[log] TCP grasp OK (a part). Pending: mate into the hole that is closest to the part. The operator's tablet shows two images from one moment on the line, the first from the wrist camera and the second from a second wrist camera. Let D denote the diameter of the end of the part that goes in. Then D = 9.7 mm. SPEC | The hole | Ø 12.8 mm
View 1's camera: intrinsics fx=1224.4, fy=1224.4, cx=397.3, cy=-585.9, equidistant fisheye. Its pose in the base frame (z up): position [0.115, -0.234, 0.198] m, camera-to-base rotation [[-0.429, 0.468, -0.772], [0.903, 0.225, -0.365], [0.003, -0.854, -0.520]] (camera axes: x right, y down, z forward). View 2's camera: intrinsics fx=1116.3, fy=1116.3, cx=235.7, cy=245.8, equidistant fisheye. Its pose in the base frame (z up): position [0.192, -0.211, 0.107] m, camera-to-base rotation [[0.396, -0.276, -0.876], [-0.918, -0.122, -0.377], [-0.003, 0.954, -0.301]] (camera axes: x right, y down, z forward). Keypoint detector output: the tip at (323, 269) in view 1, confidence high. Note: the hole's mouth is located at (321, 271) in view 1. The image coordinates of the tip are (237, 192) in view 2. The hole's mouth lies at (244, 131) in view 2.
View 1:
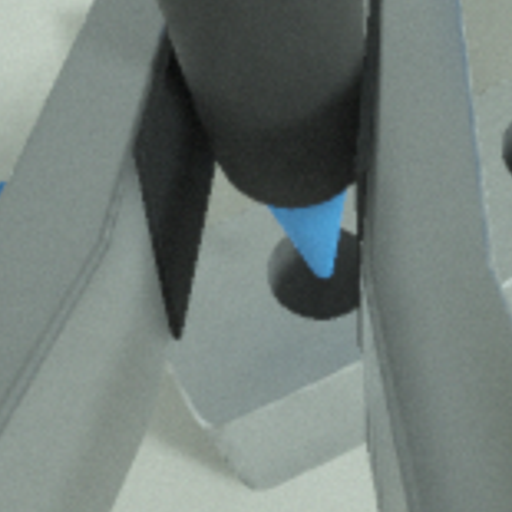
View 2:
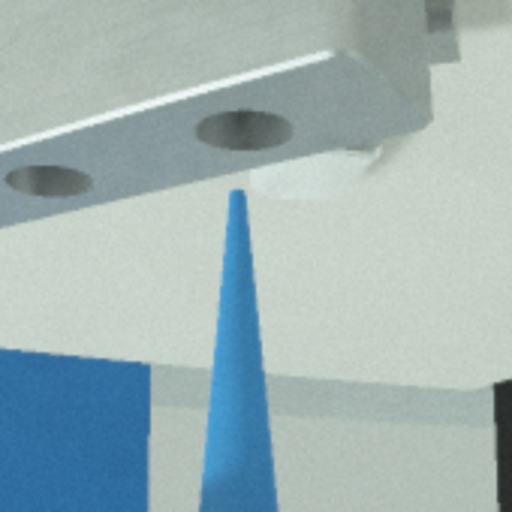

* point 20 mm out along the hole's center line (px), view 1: (312, 214)
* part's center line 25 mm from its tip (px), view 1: (308, 207)
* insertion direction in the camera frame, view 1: [0.00, 0.85, 0.52]
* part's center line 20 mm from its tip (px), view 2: (238, 352)
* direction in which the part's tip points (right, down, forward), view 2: [0.00, -0.93, 0.37]
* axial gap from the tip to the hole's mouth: 9.2 mm
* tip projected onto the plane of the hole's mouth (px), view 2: (237, 122)
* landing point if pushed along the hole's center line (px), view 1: (327, 293)
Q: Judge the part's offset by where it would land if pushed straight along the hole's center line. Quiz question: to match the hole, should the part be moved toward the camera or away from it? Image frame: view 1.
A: Away from it
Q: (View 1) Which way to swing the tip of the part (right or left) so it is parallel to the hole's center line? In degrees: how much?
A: 1.1 degrees left
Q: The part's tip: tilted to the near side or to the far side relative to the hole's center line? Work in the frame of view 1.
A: far side
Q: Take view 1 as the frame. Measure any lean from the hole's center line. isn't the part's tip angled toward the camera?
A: no
